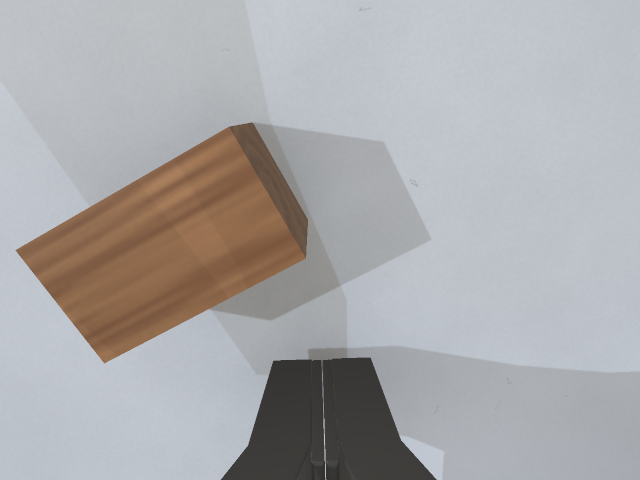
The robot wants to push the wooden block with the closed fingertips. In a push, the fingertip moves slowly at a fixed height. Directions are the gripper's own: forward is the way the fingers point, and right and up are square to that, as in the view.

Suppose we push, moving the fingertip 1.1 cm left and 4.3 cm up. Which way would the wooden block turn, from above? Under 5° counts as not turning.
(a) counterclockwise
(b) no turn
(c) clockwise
a
